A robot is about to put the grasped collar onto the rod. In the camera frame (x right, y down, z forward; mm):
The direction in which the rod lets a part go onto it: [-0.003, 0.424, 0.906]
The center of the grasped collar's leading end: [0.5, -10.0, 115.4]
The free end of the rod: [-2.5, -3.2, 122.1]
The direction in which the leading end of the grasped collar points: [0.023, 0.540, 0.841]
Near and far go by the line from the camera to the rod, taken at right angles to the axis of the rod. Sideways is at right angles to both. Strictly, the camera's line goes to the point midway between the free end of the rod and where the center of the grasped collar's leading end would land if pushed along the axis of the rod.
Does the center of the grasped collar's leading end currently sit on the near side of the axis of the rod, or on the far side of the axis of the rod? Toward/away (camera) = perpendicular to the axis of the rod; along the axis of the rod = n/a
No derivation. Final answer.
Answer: Far side

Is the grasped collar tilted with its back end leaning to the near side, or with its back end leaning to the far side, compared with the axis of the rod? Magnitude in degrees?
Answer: Far side, 8°

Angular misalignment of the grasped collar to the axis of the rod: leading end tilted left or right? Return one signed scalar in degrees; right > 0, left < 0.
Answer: 1

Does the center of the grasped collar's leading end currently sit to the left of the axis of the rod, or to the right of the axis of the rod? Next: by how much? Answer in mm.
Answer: Right, 3.1 mm
